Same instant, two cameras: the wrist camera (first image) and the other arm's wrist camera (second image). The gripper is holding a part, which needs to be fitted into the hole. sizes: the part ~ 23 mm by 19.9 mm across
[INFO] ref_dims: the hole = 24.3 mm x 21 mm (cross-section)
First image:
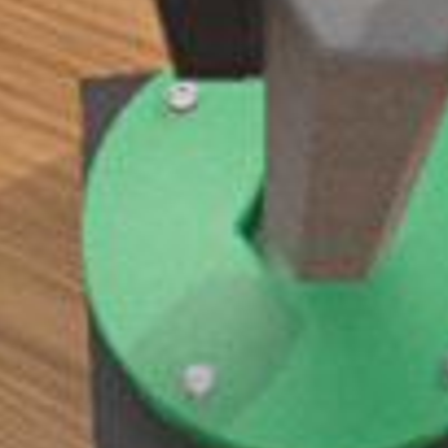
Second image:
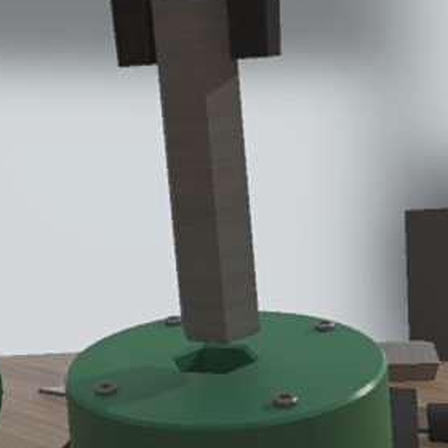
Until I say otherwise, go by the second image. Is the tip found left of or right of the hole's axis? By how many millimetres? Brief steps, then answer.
Tip at (220, 330), hole at (213, 357)
Gap along the axis ≈ 9.5 mm
Pushed straight in, it lands at (223, 364)
Its miss has a component of 9.3 px right
Scale that way ≈ 3.64 px/mm
Offset = 9.3 / 3.64 = 2.6 mm
Answer: 2.6 mm right
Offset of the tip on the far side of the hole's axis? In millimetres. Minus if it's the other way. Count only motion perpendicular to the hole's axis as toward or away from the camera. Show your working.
The second image: tip at (220, 330), hole at (213, 357)
The first image: tip at (331, 229), hole at (304, 224)
Let g be the gap along the axis, d the offset away from the second image's camera, and s the offset to the right in the second image
s ≈ 2.6 mm
In the second image it looks 7.1 mm out along the axis: 0.94 g + 0.34 d = 7.1
In the first image it looks -0.5 mm out along the axis: 0.32 g + 0.85 d + 0.42 s = -0.5
Solving: g = 9.5 mm, d = -5.5 mm
Answer: -5.5
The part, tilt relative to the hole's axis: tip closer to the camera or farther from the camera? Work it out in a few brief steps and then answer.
If it were straight, the part would be seen about 72° from end-on
It's seen about 70° from end-on
Its back end leans 72 - 70 = 2° closer to the camera, so its tip points farther from the camera
Answer: farther
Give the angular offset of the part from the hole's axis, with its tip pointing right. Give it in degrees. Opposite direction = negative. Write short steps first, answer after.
Tip at (220, 330)
50 mm back along its center line: (204, 148)
If it were straight, that would be at (205, 148)
The difference has a component of 1.3 px left
At about 3.76 px/mm, that's 1.3 / 3.76 = 0.3 mm
Its back end leans asin(0.3 / 50) = 0° that way
Answer: 0
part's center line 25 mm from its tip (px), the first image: (340, 183)
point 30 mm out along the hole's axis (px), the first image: (309, 164)
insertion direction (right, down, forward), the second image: [0.09, 0.99, 0.09]
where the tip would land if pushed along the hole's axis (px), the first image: (328, 245)
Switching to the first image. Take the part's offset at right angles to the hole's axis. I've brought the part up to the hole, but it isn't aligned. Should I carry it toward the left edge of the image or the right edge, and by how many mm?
The left edge, 4.8 mm
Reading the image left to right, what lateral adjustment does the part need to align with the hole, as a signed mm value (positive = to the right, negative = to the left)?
-4.8 mm
